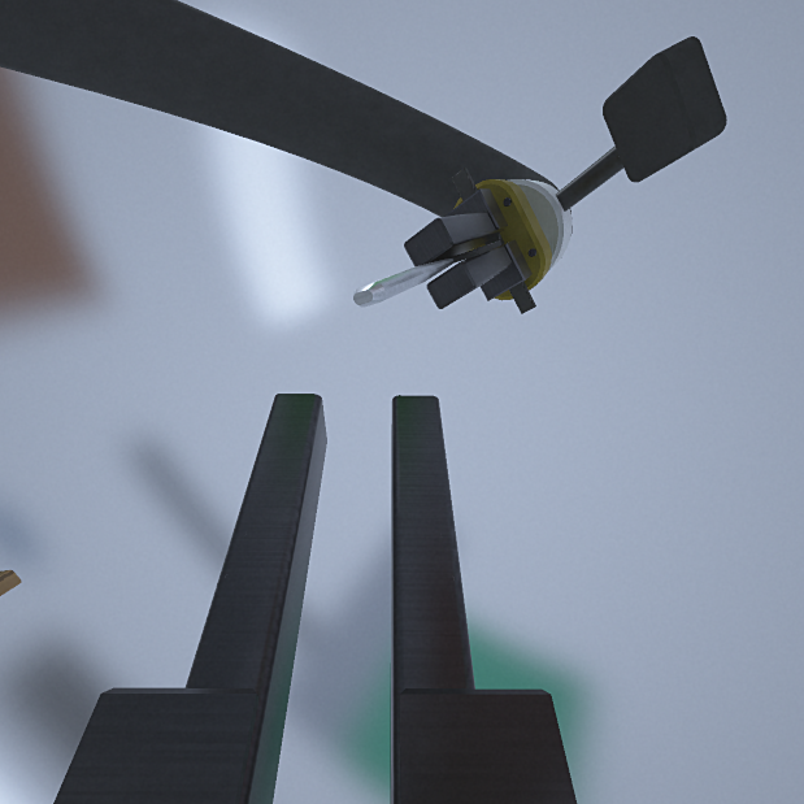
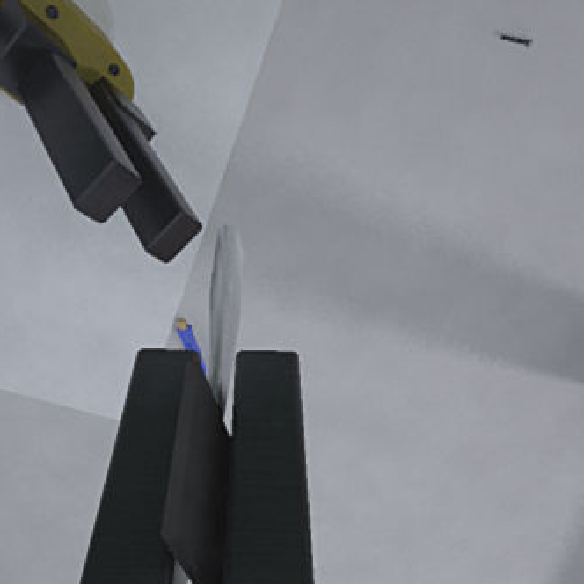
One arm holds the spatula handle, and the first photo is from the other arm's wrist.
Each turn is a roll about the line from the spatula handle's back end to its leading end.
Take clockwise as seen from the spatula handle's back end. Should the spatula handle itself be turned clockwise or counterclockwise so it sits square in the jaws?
Clockwise

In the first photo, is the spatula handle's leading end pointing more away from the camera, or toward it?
Toward

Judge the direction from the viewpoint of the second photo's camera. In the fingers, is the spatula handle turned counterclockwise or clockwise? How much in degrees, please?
14° counterclockwise

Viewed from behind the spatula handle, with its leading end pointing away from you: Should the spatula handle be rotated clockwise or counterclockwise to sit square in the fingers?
Clockwise
